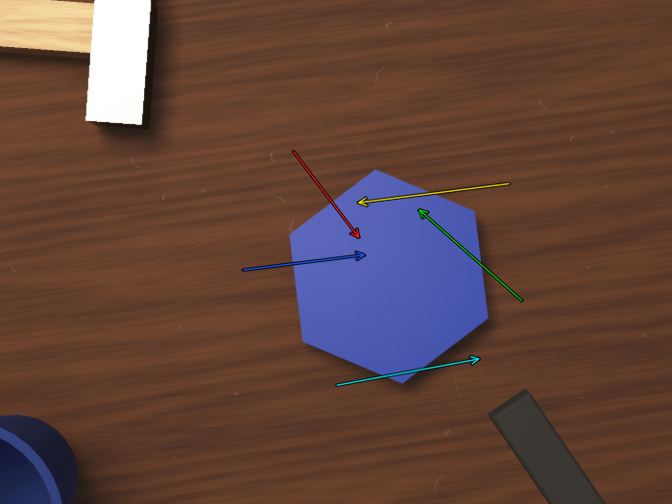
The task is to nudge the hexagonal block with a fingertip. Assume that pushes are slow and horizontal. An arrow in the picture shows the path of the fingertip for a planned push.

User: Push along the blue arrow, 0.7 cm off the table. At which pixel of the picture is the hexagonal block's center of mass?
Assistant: (387, 275)

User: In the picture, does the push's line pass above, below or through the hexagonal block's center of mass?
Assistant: Above it

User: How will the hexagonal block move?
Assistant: It slides, and turns clockwise by about 10° (seen from above).
